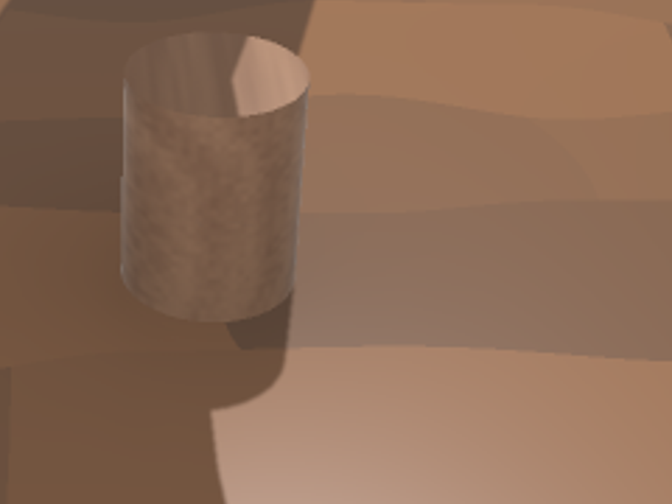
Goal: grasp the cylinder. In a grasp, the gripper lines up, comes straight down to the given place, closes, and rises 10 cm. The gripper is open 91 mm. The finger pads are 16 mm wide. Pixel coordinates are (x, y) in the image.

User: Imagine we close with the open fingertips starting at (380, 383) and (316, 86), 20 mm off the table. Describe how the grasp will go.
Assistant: A finger catches its edge, and pushes it aside.
